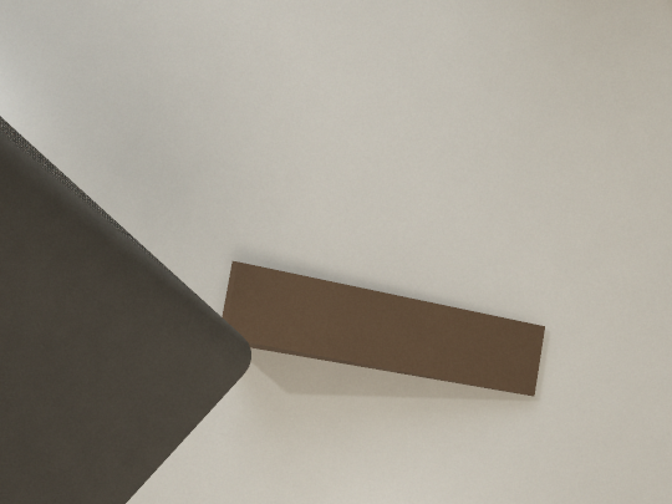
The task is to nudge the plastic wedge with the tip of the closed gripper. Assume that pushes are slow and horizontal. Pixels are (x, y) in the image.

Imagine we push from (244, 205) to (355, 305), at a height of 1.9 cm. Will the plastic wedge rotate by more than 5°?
No.
